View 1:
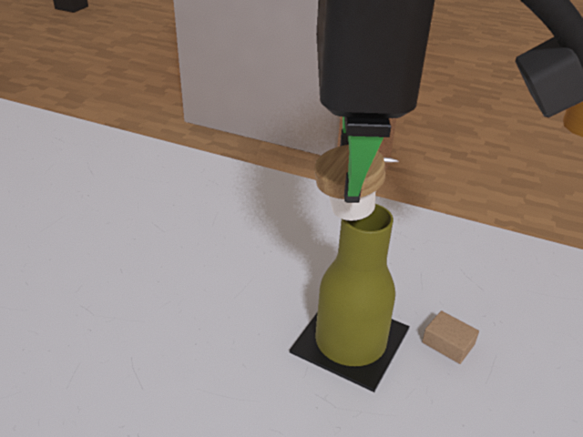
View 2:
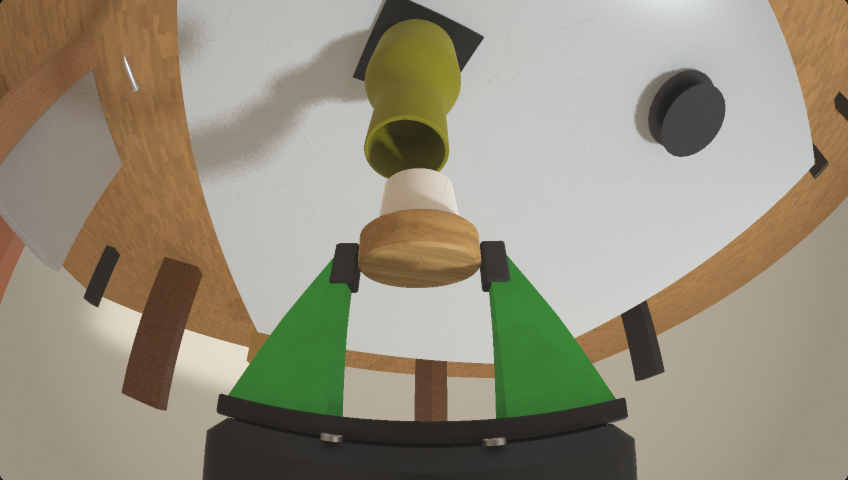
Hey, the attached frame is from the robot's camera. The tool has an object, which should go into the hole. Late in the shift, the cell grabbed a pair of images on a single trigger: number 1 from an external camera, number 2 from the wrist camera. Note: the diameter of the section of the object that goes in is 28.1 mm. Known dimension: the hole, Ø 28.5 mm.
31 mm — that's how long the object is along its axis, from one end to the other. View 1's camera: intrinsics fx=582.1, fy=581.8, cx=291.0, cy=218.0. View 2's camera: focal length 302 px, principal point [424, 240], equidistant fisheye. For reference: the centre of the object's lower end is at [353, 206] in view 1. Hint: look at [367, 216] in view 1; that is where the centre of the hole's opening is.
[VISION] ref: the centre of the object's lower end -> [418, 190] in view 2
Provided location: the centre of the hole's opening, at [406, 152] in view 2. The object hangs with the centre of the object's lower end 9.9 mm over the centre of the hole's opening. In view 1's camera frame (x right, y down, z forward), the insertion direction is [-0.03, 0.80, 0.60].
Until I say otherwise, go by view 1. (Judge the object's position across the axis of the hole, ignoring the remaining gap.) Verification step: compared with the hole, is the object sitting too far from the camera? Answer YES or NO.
NO

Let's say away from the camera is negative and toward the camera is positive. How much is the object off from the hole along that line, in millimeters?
+5.5 mm

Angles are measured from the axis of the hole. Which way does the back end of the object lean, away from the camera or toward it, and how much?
Toward the camera, 3 degrees.

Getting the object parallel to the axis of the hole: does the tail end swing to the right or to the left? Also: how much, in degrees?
Right, 10 deg

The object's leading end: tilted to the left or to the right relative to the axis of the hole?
Right

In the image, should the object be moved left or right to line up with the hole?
Right

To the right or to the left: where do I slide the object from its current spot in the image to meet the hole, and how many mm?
To the right, 9.1 mm
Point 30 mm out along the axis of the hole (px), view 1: [373, 174]
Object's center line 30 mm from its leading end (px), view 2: [419, 267]
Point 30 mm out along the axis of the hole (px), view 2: [401, 214]
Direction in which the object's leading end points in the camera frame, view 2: [-0.02, -0.90, 0.44]
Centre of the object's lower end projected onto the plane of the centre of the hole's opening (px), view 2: [418, 172]
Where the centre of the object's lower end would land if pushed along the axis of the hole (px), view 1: [351, 220]
